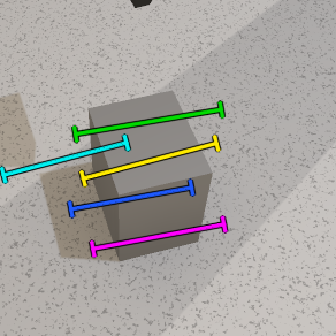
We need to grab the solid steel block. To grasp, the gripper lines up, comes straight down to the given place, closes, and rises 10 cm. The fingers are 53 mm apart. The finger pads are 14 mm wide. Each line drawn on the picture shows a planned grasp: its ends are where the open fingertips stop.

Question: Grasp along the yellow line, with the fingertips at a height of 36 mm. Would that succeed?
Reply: Yes
